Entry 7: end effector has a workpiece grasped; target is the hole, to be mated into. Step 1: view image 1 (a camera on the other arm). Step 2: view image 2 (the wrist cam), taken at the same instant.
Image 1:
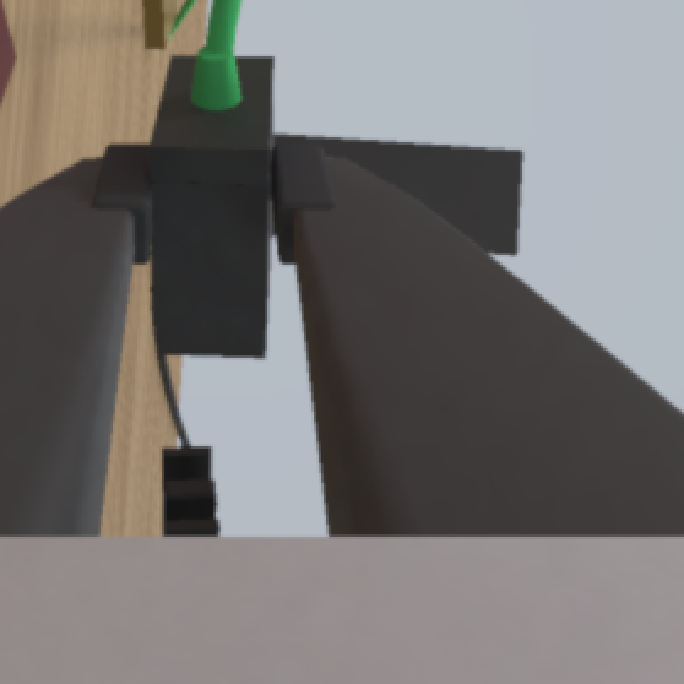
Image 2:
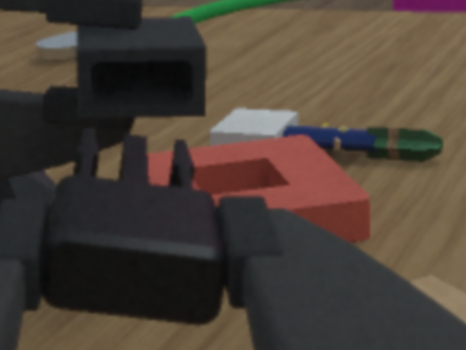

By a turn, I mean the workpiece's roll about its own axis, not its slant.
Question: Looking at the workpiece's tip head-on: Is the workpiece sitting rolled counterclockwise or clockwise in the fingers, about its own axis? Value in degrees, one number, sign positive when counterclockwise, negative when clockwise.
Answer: 8
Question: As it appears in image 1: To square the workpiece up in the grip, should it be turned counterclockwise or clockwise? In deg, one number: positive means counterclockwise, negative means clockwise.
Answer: -8
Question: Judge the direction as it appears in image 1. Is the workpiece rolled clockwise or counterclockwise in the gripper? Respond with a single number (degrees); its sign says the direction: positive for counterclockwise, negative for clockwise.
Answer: 8
